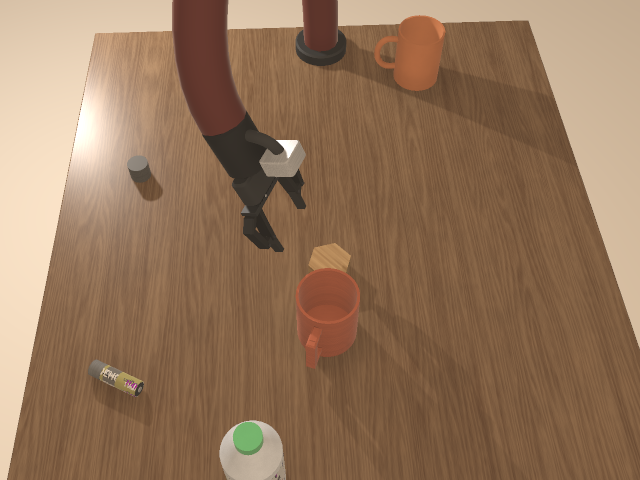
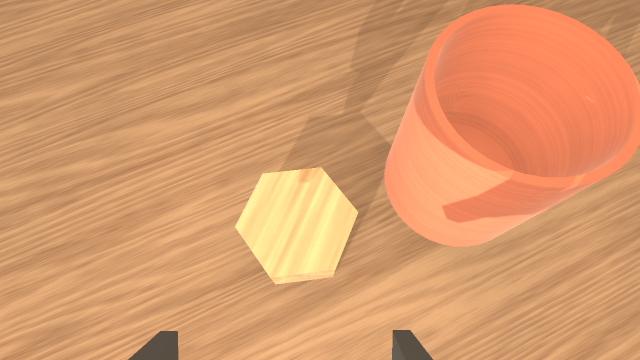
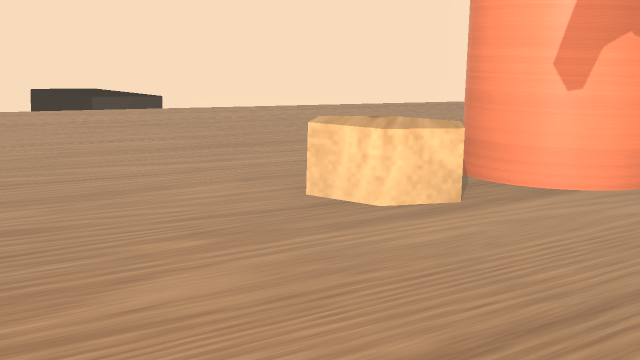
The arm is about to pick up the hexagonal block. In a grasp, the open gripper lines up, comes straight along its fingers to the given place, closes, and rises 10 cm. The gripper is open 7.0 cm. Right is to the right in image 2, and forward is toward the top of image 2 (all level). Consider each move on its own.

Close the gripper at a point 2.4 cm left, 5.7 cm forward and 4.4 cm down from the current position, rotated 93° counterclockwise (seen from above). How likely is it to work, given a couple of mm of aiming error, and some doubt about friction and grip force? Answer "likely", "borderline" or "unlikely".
unlikely

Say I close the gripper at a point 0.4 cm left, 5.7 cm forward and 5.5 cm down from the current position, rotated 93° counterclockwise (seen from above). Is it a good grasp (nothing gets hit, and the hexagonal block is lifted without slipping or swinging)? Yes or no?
Yes

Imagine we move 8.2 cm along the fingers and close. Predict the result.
A finger hits the table on the way in.

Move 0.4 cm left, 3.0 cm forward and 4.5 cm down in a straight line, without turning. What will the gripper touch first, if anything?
Nothing
